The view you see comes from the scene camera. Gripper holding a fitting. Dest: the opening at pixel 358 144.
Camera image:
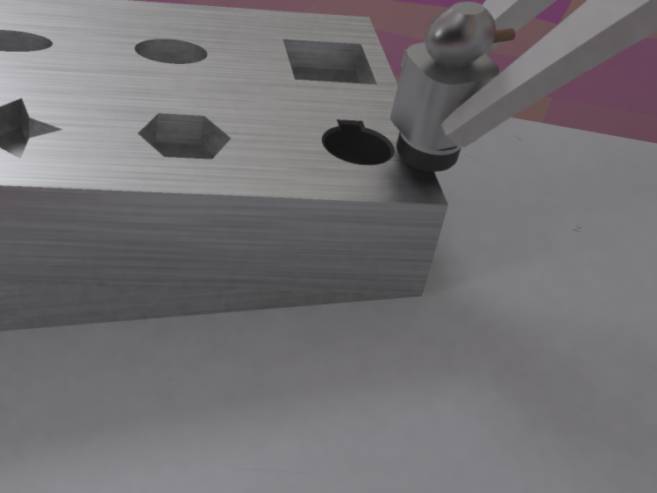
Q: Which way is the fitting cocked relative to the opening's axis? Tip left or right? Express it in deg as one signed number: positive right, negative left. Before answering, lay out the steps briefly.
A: Tip at (426, 153)
30 mm back along its center line: (455, 54)
If it were straight, that would be at (453, 49)
The difference has a component of 2.0 px right
At about 4.11 px/mm, that's 2.0 / 4.11 = 0.5 mm
Its rear end leans asin(0.5 / 30) = 1° that way, so its tip points left
Answer: -1

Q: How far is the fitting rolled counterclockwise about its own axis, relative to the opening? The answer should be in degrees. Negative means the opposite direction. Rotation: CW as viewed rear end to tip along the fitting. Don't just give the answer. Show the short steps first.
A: Across its tip, its midline runs from (401, 158) to (450, 148)
Matched to the opening, that would run from (397, 152) to (454, 154)
So it's rolled about 20° counterclockwise
Answer: 20

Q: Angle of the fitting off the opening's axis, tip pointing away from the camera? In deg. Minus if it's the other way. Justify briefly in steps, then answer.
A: If it were straight, the fitting would be seen about 60° from end-on
It's seen about 56° from end-on
Its rear end leans 60 - 56 = 4° closer to the camera, so its tip points farther from the camera
Answer: 4

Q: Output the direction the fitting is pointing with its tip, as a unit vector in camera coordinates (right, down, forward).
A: [-0.14, 0.72, 0.68]

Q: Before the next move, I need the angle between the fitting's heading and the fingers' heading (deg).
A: 41°

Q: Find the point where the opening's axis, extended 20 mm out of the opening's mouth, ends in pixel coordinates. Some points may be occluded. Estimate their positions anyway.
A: (373, 76)

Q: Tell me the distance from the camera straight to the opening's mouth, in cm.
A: 33.6 cm

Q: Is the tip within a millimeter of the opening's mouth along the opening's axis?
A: Yes

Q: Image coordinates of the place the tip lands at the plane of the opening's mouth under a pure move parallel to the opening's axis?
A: (425, 156)

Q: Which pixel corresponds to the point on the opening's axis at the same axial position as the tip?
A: (358, 141)

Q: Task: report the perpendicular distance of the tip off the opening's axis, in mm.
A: 17.8 mm

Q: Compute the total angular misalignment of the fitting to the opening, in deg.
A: 4°
